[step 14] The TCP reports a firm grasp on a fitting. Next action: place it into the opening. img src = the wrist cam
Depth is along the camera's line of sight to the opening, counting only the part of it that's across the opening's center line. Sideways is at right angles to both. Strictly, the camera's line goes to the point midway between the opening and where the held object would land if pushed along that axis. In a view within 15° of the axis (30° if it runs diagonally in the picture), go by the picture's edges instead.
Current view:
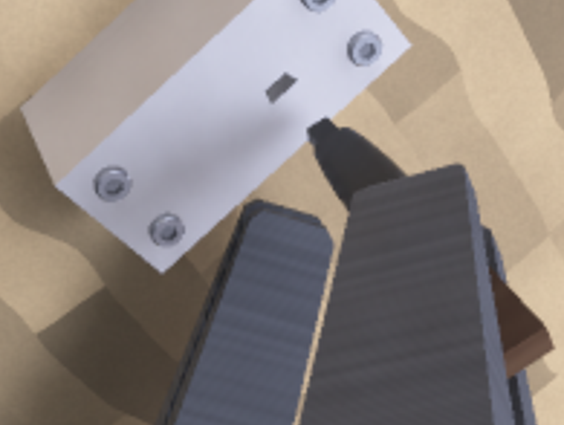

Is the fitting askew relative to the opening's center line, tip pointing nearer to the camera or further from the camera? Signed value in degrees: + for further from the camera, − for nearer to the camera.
0

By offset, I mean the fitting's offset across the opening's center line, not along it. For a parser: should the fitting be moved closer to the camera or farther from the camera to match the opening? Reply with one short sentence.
It should be moved closer to the camera.

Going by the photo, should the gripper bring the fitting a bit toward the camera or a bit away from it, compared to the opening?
A bit toward the camera, 5.5 mm.

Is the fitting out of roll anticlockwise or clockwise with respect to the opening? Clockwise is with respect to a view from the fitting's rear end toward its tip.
clockwise

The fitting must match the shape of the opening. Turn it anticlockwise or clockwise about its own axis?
anticlockwise

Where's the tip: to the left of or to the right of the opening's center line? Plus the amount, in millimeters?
0.5 mm right

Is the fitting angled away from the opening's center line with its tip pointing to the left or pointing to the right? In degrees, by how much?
0 degrees
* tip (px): [318, 127]
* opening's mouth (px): [280, 87]
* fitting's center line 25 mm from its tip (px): [395, 214]
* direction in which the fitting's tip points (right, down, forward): [-0.38, -0.51, 0.77]
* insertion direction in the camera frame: [-0.38, -0.52, 0.77]
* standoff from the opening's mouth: 5.6 mm
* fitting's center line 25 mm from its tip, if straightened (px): [395, 215]
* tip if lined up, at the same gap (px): [294, 104]
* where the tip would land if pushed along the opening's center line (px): [304, 109]
